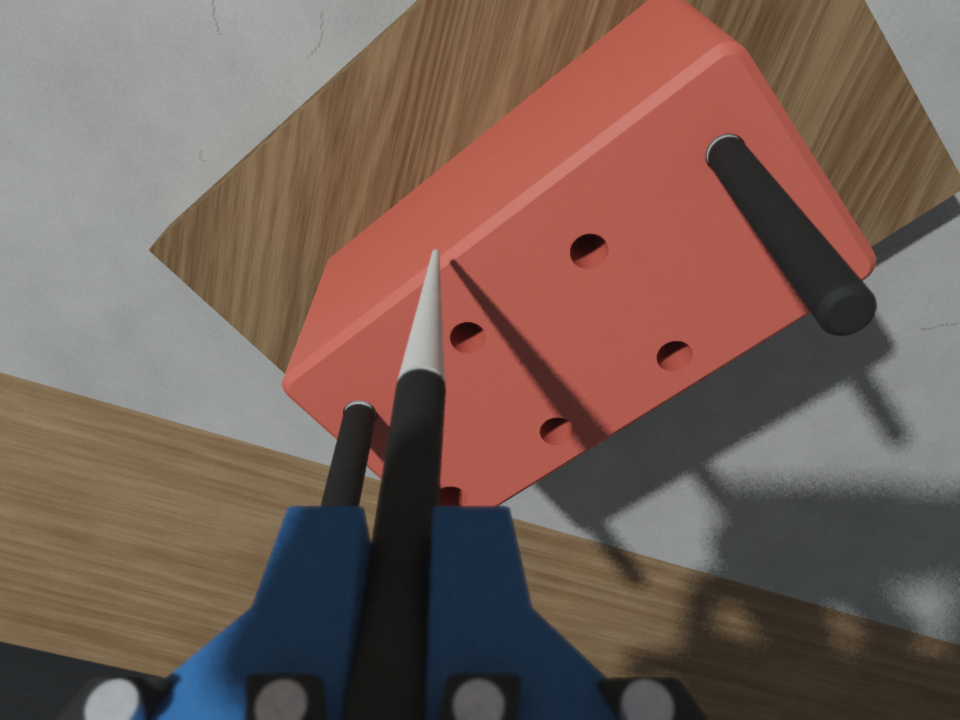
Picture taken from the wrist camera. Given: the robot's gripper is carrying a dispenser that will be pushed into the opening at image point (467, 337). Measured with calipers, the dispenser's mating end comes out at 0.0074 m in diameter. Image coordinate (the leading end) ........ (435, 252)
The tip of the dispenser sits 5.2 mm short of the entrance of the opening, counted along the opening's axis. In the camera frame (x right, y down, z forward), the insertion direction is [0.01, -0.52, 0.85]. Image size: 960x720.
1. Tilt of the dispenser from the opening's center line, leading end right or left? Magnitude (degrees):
left, 0.3 deg
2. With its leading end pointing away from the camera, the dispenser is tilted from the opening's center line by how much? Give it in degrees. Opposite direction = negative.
+0.6
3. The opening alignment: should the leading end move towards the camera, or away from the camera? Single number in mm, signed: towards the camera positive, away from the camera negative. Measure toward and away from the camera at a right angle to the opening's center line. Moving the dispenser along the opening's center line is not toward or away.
-22.1
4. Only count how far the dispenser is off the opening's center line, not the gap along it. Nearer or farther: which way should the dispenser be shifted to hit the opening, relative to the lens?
Farther
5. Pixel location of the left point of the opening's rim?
(449, 336)
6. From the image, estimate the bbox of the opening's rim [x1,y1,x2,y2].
[449, 321, 486, 353]
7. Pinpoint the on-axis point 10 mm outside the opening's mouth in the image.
(467, 361)
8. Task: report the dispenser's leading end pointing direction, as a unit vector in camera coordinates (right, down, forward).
[0.00, -0.51, 0.86]
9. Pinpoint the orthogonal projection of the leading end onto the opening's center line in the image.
(467, 349)
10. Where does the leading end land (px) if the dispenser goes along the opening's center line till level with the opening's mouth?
(437, 242)
